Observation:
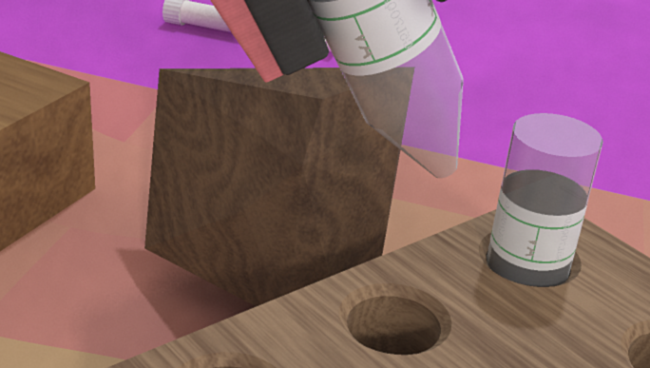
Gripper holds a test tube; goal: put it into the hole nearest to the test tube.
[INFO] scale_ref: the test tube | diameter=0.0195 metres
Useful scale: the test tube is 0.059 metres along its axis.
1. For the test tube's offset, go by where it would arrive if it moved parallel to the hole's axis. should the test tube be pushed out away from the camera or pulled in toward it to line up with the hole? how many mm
pulled in toward the camera, 1 mm
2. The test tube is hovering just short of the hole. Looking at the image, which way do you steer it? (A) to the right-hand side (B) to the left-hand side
B
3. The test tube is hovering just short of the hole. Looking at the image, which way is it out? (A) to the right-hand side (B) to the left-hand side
A
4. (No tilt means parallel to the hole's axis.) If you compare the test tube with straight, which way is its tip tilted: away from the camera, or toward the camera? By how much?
Away from the camera, 8 degrees
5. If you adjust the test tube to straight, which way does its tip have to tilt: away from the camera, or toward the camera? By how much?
Toward the camera, 8 degrees
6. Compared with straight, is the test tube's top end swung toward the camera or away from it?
The top end is swung toward the camera.
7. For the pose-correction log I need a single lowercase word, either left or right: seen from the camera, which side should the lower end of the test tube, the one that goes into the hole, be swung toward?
left
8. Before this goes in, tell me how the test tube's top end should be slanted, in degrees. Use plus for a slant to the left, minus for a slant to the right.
-27°
